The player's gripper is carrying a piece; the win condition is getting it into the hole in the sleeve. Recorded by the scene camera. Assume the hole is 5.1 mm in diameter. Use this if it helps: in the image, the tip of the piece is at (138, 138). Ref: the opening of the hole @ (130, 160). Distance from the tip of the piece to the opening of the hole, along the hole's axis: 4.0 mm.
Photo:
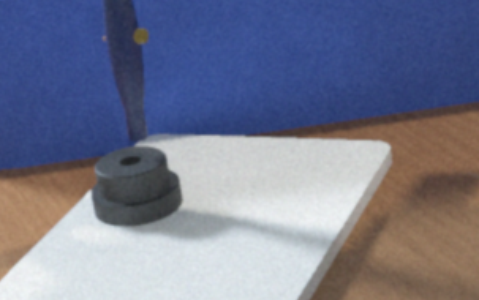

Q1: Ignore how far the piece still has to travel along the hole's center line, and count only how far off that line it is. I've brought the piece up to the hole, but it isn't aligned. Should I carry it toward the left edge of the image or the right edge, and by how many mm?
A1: The left edge, 3 mm
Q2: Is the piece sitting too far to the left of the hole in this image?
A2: No
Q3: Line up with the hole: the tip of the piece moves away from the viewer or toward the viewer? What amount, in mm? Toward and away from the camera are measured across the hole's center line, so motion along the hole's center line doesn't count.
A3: 2 mm toward
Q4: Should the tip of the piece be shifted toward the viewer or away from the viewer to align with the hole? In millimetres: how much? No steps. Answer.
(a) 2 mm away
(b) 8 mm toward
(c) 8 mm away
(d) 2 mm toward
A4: d
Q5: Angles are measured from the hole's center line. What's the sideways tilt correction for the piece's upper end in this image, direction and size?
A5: Left, 2°
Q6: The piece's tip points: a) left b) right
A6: a
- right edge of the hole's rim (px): (141, 158)
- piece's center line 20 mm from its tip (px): (125, 52)
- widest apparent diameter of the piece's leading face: 20 px
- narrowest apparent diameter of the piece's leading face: 7 px
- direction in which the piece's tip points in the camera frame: [0.12, 0.92, 0.38]
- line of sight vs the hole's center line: 66 degrees
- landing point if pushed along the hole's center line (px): (141, 154)
